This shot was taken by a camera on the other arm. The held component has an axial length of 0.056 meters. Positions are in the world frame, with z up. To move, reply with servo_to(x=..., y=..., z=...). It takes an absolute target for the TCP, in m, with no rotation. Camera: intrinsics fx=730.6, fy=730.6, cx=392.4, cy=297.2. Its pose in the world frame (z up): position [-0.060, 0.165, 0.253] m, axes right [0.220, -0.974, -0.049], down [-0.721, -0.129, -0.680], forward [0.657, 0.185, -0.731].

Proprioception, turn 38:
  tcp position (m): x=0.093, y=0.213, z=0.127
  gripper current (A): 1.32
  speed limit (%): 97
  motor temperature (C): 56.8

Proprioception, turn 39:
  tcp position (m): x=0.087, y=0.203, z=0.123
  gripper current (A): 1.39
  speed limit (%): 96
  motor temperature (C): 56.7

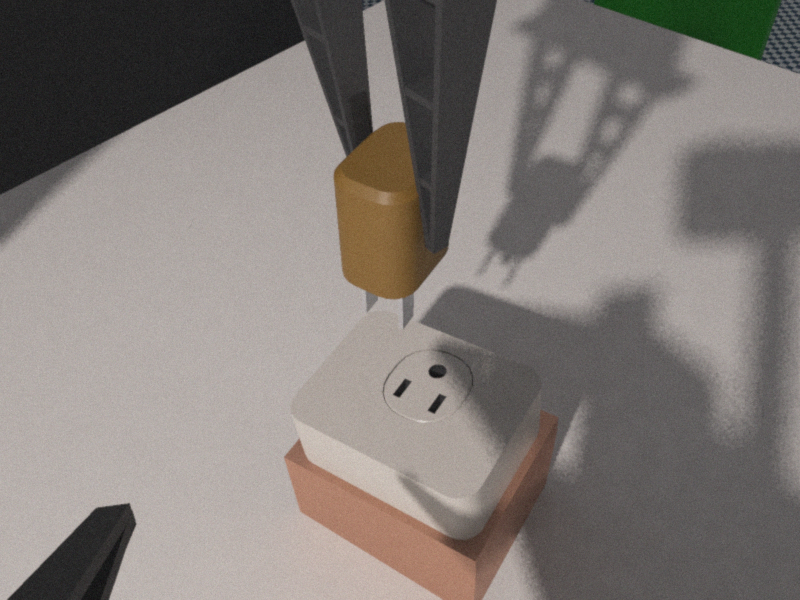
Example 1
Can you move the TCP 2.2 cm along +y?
servo_to(x=0.087, y=0.225, z=0.123)
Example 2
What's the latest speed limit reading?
96%
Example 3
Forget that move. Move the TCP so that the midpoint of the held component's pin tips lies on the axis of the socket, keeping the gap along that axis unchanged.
servo_to(x=0.075, y=0.193, z=0.124)
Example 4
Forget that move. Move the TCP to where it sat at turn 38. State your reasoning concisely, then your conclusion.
Now at x=0.087, y=0.203, z=0.123
Move by x=0.006, y=0.010, z=0.004
x: 0.087 + 0.006 = 0.093
y: 0.203 + 0.010 = 0.213
z: 0.123 + 0.004 = 0.127
So: servo_to(x=0.093, y=0.213, z=0.127)
